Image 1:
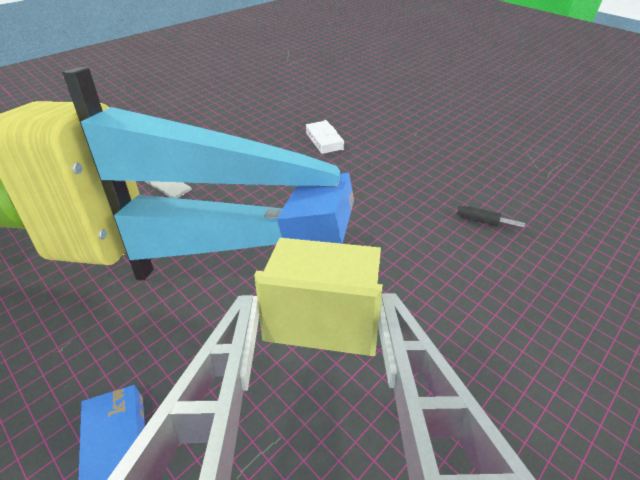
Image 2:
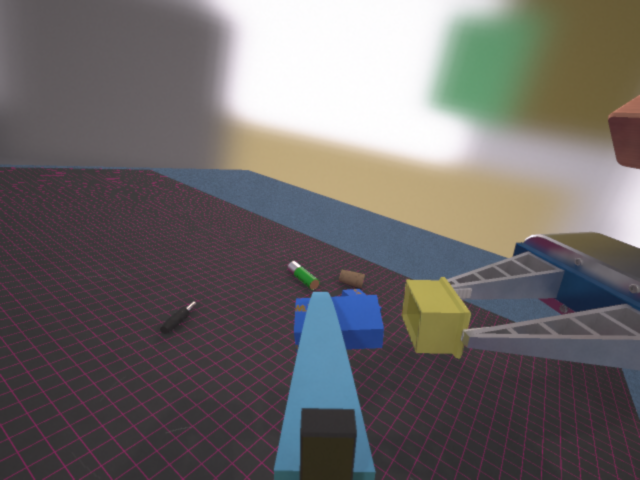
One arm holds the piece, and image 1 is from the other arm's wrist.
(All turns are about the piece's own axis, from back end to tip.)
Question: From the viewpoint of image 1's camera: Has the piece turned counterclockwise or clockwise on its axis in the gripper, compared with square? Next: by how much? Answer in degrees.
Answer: counterclockwise, 11°

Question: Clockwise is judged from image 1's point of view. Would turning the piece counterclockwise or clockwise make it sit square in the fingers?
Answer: clockwise

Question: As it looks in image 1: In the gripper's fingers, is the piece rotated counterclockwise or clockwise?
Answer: counterclockwise

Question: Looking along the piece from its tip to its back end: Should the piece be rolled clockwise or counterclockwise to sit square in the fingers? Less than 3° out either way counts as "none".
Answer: clockwise
